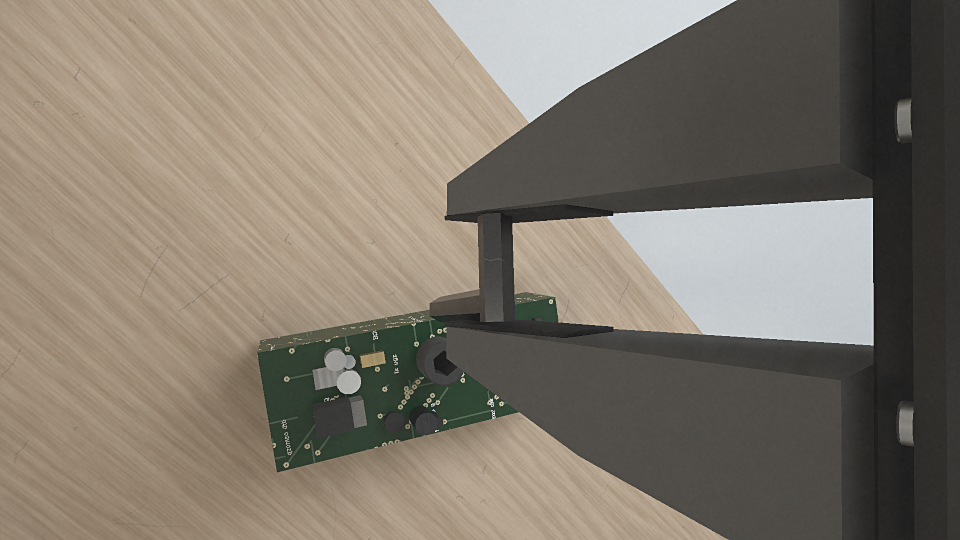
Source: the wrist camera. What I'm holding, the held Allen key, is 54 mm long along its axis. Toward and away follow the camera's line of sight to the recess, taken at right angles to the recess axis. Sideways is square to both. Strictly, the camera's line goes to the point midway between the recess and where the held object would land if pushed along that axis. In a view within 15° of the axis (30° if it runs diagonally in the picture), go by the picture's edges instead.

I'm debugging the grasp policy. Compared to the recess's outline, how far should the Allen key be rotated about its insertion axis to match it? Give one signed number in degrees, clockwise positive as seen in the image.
-9°

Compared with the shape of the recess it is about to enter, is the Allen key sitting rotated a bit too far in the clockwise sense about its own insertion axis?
Yes

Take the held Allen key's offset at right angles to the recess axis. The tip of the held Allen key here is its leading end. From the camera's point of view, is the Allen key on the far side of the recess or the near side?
The near side

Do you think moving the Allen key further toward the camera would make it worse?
Yes

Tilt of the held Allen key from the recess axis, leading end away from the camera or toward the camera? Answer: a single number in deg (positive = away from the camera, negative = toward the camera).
5

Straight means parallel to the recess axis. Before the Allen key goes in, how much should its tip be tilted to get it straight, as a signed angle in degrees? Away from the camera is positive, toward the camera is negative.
-5°

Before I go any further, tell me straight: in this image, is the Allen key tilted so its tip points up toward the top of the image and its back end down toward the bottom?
No

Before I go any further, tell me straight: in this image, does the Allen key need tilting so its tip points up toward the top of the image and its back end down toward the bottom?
Yes

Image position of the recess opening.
[445, 363]

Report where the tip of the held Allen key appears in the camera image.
[439, 309]

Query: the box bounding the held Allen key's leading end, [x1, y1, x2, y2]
[430, 299, 449, 319]

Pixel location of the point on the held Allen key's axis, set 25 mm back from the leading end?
[463, 307]

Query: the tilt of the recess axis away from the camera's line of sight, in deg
18

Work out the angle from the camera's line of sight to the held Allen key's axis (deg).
13

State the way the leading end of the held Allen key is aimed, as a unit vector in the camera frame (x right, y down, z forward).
[-0.29, 0.10, 0.95]

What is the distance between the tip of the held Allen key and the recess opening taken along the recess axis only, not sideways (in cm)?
0.62

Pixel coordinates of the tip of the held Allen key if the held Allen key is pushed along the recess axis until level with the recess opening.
[434, 307]
